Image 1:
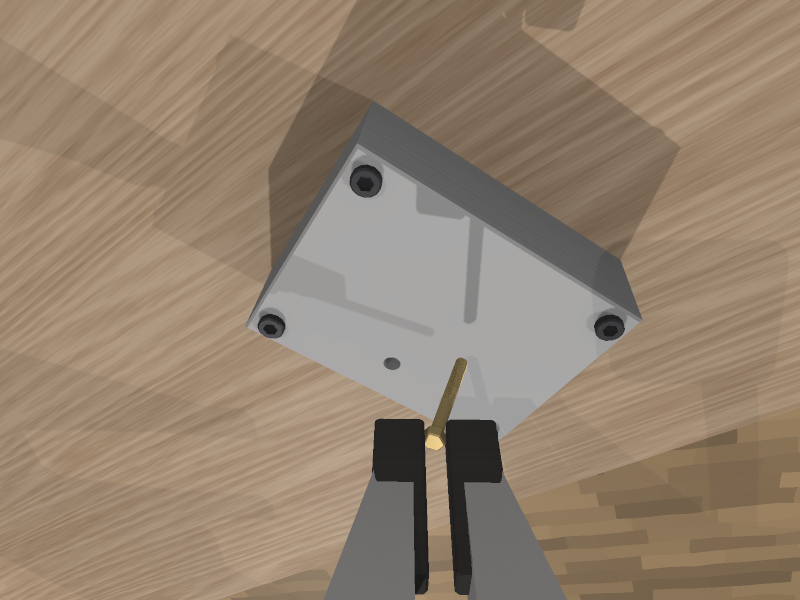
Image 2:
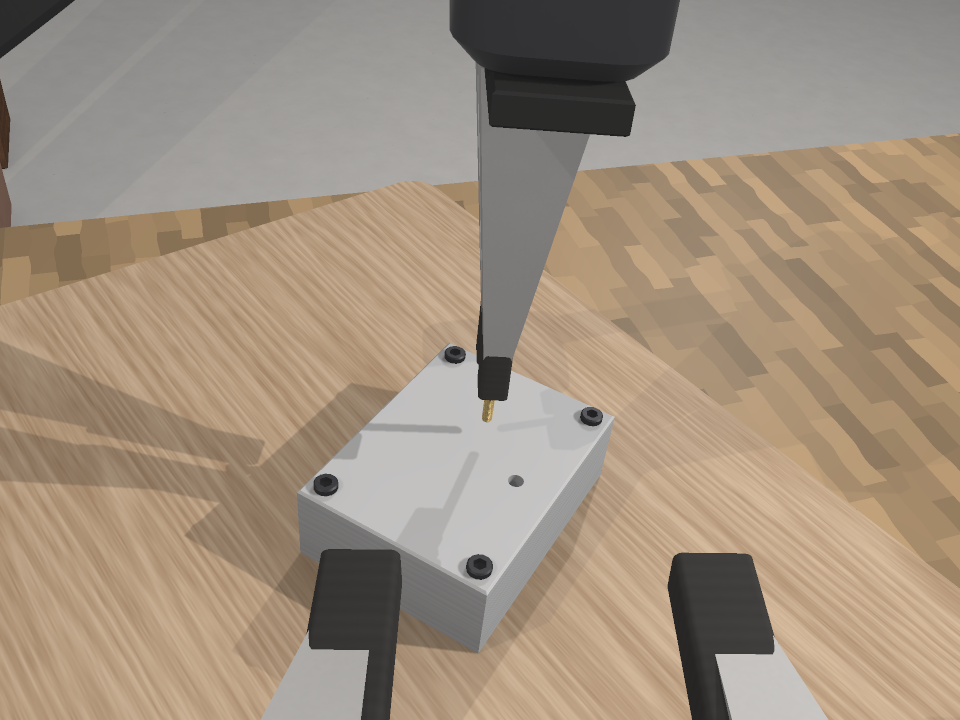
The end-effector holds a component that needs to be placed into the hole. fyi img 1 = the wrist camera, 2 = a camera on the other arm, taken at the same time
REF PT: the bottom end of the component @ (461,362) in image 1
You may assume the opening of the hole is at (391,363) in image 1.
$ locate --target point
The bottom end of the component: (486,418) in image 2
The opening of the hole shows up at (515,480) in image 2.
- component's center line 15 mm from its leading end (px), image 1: (446,405)
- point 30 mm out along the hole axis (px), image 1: (378,457)
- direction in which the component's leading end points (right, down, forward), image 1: [0.31, -0.56, 0.77]
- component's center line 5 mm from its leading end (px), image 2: (488,408)
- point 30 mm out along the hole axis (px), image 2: (528,402)
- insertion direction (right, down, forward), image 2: [-0.09, 0.76, 0.65]
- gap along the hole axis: 6.5 mm
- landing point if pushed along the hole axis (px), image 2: (484,434)
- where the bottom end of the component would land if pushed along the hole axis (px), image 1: (462,344)

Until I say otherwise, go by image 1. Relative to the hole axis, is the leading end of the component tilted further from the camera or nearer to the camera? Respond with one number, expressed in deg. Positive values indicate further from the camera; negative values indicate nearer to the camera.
0

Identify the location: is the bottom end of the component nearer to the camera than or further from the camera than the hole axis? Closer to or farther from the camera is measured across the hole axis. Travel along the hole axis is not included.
nearer

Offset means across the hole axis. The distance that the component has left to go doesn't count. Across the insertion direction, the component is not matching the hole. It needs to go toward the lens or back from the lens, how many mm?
Back from the lens, 8.7 mm.

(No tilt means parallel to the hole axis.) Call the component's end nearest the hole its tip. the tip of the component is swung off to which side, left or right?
right
